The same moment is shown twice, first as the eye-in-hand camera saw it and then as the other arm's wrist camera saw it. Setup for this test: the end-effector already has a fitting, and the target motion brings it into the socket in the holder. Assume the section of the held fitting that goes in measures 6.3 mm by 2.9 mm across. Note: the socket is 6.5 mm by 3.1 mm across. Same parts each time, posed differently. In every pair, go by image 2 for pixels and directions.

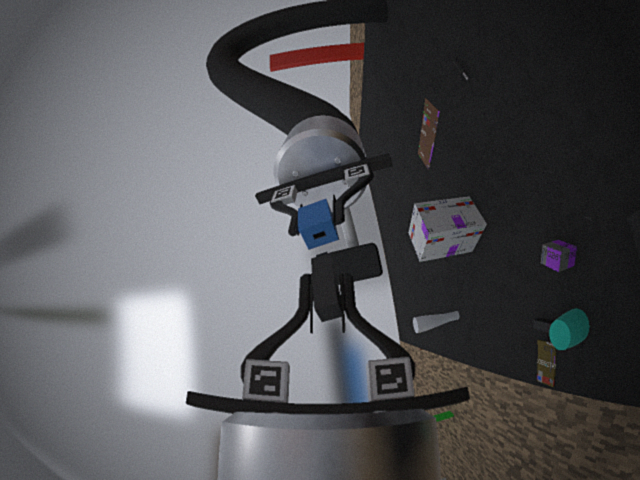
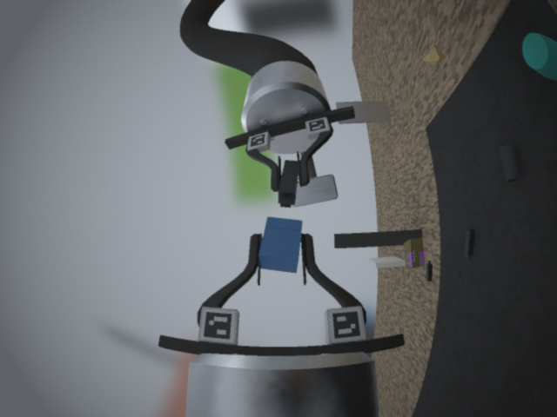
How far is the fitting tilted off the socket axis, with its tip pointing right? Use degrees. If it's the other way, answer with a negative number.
0
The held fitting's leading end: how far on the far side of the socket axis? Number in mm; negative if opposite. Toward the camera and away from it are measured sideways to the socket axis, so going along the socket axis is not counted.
-5
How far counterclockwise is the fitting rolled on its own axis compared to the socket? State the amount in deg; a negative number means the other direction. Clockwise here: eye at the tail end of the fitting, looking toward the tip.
-1
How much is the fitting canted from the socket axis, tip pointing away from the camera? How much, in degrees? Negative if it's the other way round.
-2
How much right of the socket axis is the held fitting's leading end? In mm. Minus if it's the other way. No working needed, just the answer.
-1
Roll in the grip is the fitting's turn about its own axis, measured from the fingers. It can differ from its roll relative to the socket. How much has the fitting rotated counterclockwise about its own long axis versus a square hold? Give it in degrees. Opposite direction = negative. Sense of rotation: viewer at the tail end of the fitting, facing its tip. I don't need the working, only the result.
18
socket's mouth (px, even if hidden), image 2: (284, 226)

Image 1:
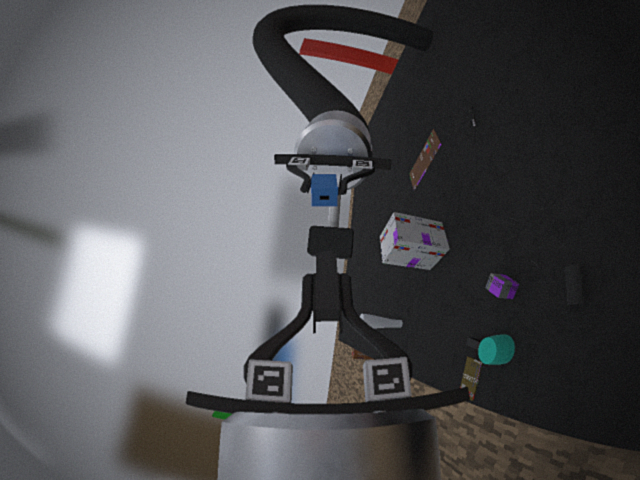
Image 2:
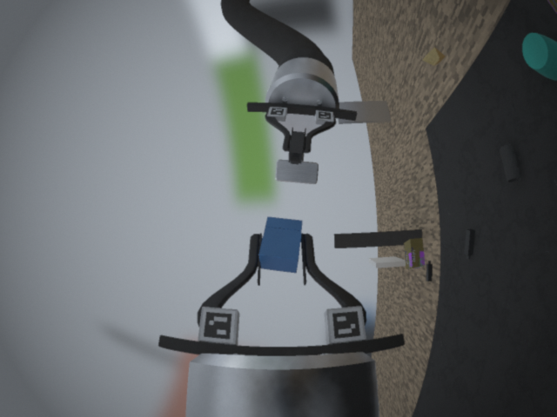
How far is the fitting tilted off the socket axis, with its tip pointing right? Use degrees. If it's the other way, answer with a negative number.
0
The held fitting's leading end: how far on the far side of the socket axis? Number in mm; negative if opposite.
0
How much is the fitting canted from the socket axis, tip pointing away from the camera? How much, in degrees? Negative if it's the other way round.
0
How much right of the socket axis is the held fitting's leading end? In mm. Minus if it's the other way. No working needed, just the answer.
0
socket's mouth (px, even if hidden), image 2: (284, 226)

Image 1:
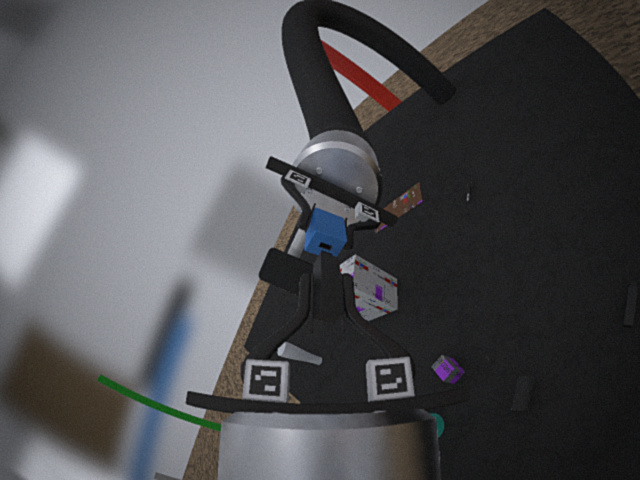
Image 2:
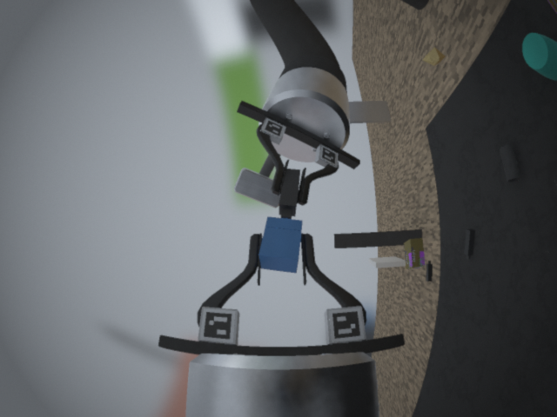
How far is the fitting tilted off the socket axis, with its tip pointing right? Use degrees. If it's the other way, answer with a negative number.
0
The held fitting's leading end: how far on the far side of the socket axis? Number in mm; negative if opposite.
0
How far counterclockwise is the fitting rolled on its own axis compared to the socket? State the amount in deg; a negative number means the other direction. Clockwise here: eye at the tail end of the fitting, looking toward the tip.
0
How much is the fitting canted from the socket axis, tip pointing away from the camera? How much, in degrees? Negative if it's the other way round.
0
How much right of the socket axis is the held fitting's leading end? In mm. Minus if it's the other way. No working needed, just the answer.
0
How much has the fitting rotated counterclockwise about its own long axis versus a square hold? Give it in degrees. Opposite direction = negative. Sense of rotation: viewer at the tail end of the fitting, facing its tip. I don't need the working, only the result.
-25
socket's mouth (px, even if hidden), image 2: (284, 226)

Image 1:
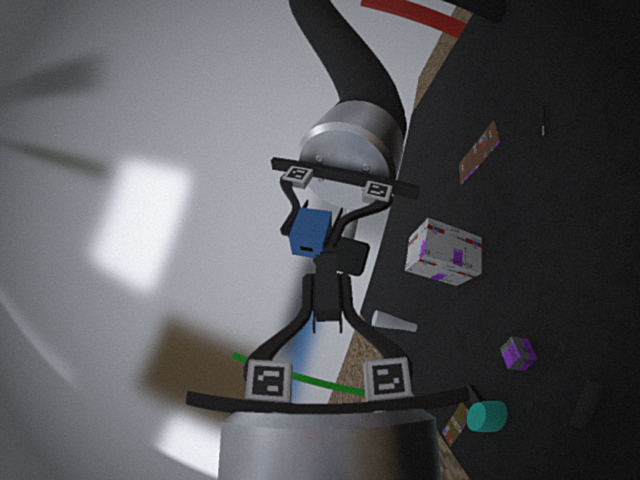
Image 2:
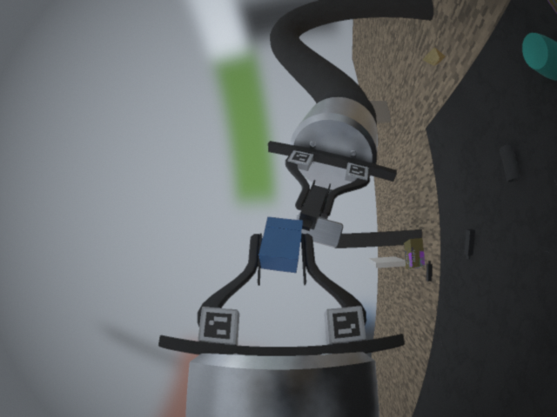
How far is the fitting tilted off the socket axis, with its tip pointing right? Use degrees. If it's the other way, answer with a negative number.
-13
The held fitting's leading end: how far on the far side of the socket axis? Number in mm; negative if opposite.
1
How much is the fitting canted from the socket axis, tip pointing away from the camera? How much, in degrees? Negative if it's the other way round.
-11
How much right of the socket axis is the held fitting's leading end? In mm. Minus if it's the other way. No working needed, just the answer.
11
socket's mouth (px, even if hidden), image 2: (284, 226)

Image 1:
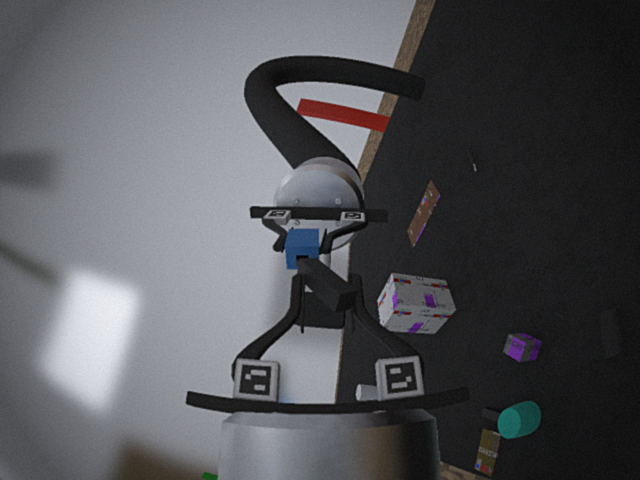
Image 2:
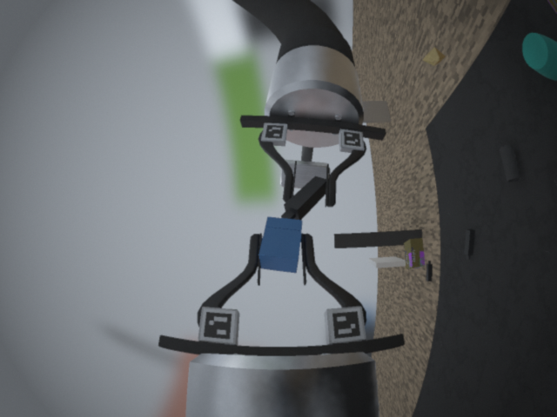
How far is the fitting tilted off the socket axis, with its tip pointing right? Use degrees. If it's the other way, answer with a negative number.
-32
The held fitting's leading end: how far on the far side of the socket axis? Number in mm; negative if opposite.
1
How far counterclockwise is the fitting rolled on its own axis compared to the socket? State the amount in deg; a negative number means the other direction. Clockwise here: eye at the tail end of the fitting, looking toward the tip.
-14
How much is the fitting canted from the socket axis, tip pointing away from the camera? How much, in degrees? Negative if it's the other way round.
4
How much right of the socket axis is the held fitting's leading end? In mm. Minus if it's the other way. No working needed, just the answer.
0
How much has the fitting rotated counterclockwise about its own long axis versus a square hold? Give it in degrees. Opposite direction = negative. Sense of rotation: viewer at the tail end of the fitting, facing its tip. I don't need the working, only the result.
-15
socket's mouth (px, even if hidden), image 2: (284, 226)
